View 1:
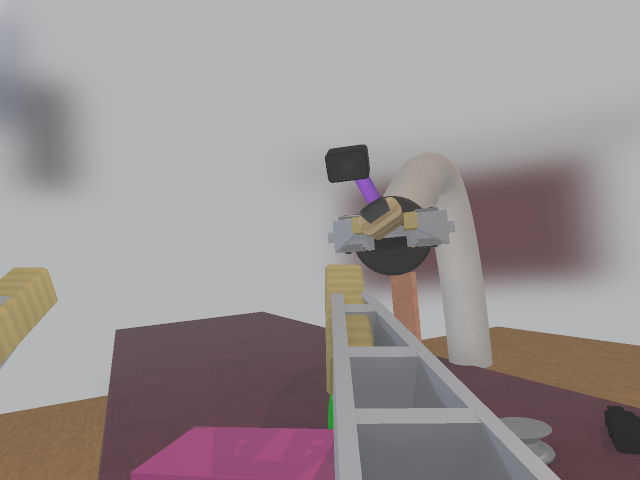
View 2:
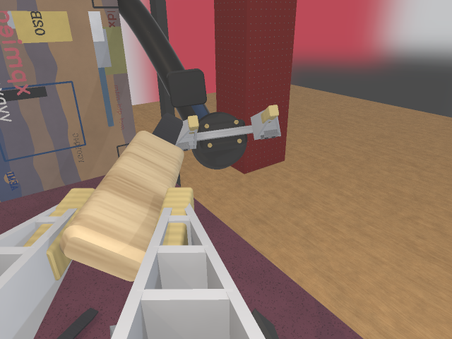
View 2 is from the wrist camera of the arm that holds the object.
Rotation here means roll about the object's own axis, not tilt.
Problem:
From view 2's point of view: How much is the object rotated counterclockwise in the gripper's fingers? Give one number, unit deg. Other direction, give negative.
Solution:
-30
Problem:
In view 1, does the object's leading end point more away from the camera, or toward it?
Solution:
toward
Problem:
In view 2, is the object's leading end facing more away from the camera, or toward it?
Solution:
away
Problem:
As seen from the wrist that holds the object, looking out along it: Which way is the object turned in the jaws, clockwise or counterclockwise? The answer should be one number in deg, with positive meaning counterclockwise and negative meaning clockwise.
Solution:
-30
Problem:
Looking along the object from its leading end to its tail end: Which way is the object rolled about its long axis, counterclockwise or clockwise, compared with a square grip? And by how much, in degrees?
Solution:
counterclockwise, 30°
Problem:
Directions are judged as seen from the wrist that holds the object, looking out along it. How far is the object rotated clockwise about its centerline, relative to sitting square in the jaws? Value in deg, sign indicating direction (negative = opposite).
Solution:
+30
